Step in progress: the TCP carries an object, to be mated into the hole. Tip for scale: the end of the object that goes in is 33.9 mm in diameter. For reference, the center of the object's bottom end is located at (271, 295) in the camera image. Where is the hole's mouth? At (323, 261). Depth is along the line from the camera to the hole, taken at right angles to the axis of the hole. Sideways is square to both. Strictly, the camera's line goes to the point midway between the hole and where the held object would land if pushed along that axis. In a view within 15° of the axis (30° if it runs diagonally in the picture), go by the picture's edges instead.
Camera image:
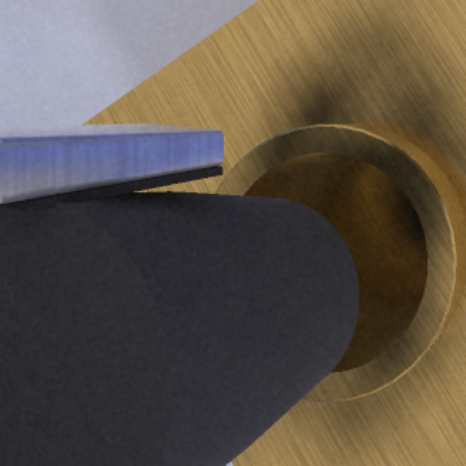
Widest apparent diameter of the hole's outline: 220 px
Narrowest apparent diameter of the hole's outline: 204 px
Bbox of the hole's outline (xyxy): [222, 152, 427, 372]
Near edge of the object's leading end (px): (351, 255)
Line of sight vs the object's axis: 33°
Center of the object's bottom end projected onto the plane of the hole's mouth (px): (294, 283)
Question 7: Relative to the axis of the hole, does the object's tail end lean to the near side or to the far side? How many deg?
5° to the far side
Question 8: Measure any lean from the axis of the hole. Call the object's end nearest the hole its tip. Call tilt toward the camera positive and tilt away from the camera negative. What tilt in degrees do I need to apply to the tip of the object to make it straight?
-5°
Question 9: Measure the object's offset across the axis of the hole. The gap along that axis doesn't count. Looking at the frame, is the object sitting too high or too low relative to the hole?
Too low
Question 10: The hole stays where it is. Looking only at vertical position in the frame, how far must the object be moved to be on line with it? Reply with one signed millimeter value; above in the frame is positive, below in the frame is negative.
+1.2 mm
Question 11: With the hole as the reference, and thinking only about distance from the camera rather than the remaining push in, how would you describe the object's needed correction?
Closer to the camera
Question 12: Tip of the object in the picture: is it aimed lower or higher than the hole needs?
lower
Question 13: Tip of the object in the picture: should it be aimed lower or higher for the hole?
higher
